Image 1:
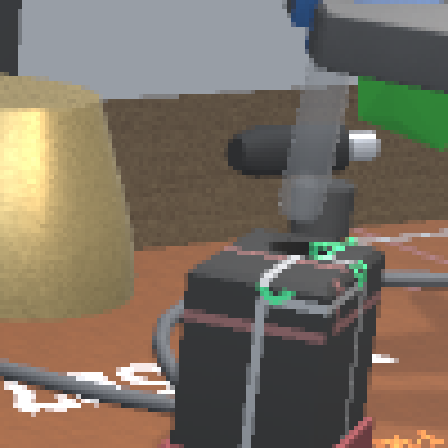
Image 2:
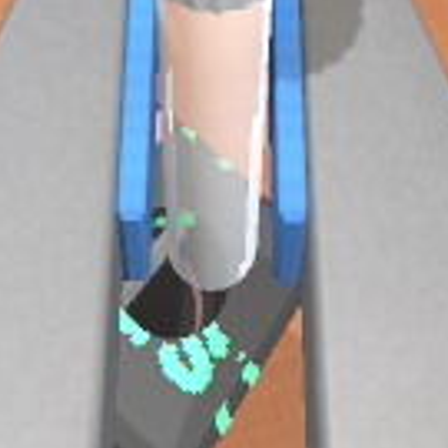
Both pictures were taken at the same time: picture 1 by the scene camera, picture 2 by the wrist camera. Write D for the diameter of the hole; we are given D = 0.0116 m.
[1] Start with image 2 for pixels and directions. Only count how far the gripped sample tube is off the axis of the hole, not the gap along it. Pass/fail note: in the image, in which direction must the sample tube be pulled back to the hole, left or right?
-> Left
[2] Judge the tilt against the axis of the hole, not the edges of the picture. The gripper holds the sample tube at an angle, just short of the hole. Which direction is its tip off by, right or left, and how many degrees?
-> Right, 18 degrees
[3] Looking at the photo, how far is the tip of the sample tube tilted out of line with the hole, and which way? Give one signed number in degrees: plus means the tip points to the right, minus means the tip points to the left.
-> 18°
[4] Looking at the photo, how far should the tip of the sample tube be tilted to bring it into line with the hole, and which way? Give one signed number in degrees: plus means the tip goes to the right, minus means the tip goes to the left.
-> -18°
